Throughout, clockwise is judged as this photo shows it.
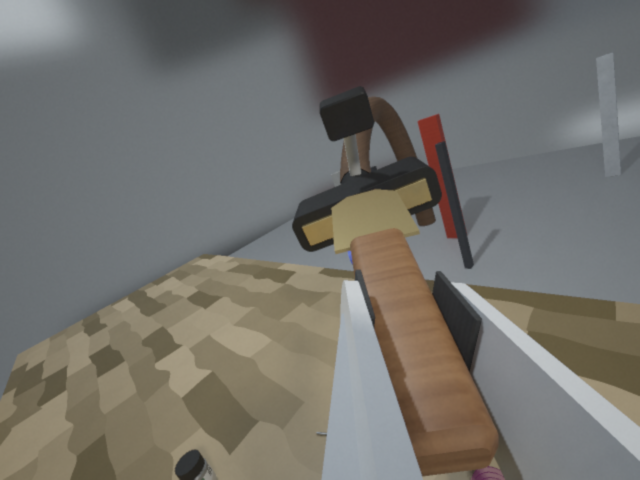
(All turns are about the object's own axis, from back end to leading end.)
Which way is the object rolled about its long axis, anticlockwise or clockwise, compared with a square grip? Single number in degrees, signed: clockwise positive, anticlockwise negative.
-18
